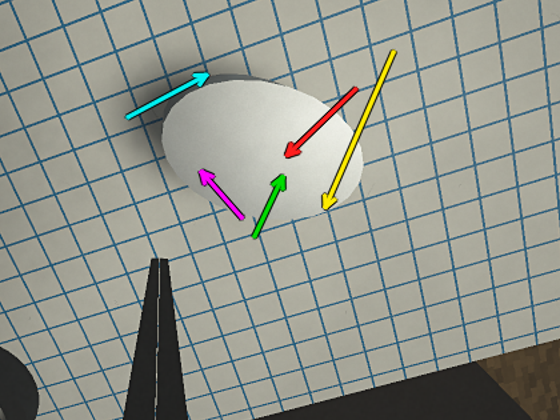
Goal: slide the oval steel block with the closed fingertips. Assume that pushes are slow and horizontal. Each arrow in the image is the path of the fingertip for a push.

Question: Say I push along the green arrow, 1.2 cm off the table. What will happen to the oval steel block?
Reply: It slides, and turns counterclockwise by about 15° (seen from above).
